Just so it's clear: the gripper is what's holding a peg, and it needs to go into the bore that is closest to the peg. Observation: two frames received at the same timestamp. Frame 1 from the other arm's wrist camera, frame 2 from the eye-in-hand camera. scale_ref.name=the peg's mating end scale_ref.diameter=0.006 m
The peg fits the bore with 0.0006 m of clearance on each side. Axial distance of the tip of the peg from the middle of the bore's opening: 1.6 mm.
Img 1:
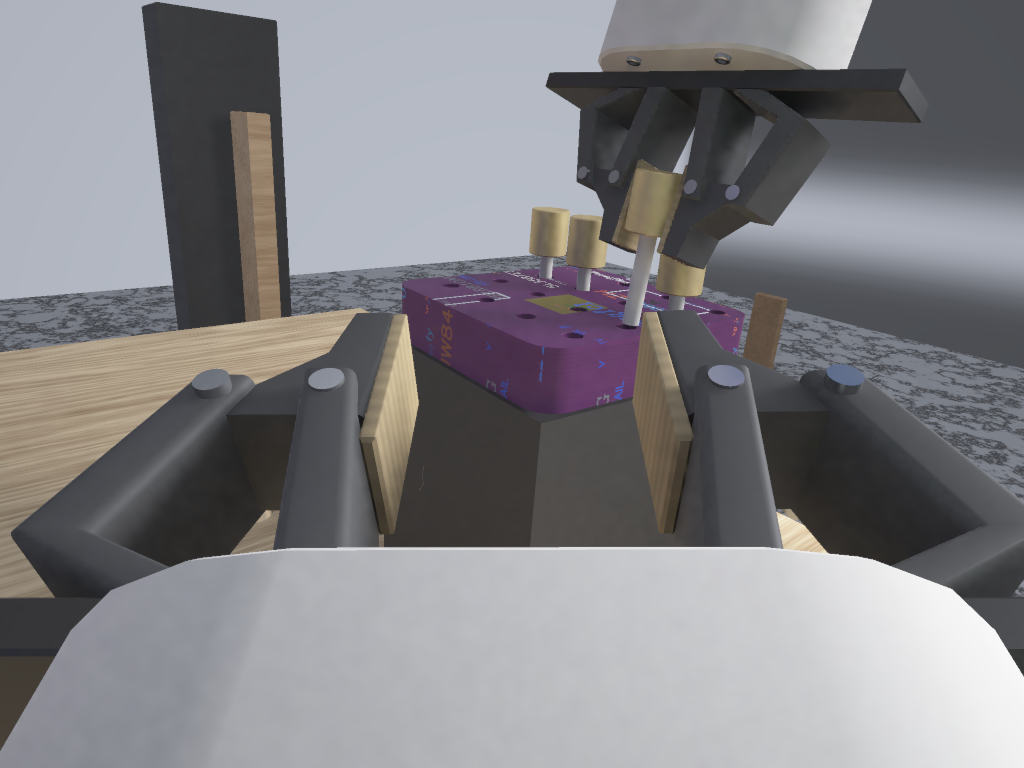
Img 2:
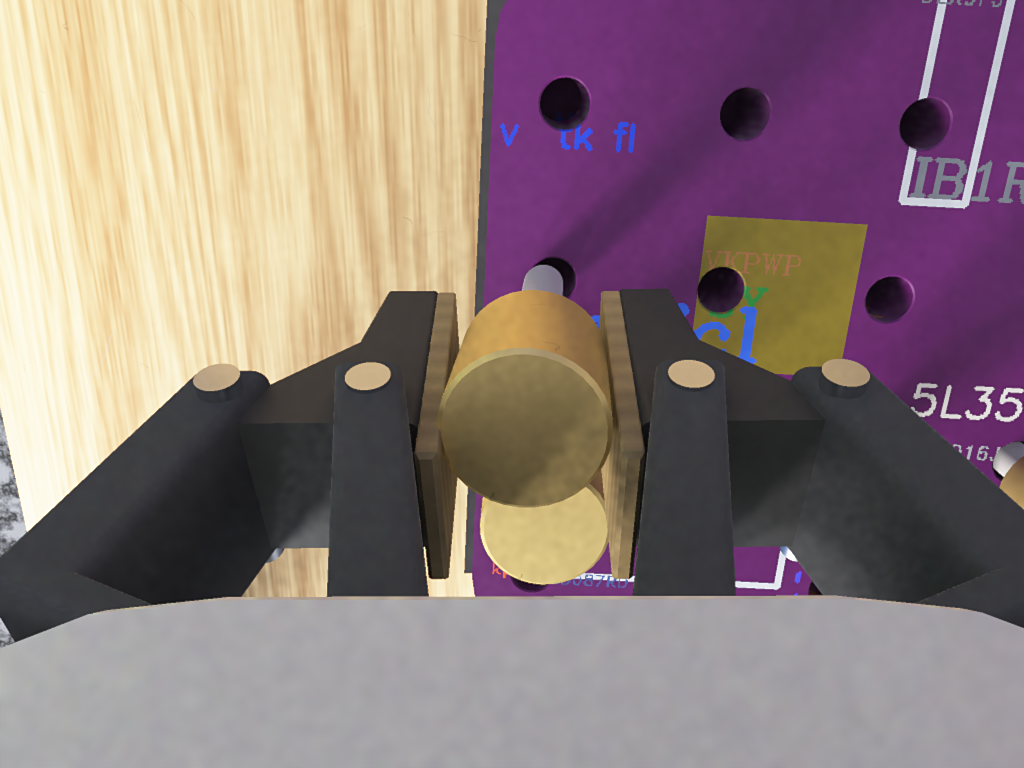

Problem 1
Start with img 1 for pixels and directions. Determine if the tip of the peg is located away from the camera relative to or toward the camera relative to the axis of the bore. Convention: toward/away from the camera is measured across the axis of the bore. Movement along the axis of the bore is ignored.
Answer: toward
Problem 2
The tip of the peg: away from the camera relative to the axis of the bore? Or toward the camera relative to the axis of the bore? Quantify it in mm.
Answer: 1 mm toward
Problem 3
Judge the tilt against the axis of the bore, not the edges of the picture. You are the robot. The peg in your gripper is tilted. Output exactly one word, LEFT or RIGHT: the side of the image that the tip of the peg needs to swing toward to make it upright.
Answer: RIGHT
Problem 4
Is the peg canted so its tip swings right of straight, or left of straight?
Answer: Left
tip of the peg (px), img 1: [630, 323]
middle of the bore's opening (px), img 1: [626, 326]
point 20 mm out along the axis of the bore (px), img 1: [633, 271]
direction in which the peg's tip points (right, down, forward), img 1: [-0.13, 0.92, 0.37]
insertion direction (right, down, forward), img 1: [-0.07, 0.93, 0.36]
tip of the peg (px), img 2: [543, 284]
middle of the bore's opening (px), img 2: [552, 280]
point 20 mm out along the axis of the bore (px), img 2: [556, 315]
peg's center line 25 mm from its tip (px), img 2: [536, 338]
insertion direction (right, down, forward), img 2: [0.02, -0.34, 0.94]
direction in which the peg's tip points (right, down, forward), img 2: [0.07, -0.38, 0.92]
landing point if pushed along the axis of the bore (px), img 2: [543, 281]
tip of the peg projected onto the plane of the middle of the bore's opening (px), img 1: [629, 327]
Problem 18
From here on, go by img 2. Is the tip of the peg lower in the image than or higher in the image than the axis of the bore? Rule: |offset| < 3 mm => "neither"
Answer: neither
